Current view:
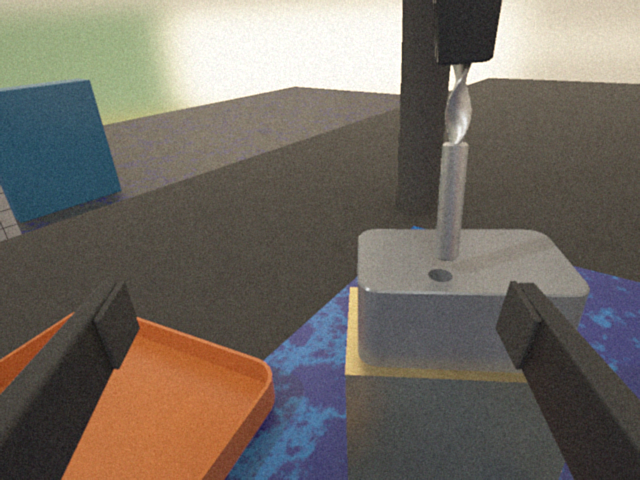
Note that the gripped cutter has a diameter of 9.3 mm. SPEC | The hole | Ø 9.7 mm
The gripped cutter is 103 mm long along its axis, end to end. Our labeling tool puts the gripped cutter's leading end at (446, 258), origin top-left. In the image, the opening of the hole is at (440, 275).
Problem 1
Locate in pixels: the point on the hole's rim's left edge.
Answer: (428, 273)
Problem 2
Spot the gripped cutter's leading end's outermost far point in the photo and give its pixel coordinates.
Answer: (446, 255)
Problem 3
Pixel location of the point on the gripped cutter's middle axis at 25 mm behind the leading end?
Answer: (451, 198)
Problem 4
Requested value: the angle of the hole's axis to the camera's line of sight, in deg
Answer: 57.1°
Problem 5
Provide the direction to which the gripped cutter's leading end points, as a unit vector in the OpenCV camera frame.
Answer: [0.01, 0.96, 0.28]
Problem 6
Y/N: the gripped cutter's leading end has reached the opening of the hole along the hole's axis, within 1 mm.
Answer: No
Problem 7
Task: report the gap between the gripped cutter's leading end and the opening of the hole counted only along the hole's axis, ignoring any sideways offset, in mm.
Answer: 6.3 mm
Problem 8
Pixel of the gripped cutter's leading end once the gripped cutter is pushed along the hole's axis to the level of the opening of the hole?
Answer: (444, 271)
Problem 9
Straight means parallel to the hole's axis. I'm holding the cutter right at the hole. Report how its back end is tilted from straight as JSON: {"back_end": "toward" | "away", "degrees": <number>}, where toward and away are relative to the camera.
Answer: {"back_end": "away", "degrees": 11.4}
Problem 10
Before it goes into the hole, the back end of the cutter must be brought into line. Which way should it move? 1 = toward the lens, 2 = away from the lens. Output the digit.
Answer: 1
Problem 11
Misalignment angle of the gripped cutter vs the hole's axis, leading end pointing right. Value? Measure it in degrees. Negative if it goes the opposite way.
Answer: +1.4
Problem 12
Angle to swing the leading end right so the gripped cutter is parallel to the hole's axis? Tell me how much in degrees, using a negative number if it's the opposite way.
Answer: -1.4
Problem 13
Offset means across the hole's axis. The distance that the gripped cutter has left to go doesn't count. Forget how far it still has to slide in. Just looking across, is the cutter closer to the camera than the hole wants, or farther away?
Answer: farther away
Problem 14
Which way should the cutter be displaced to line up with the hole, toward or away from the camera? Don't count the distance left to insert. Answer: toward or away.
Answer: toward
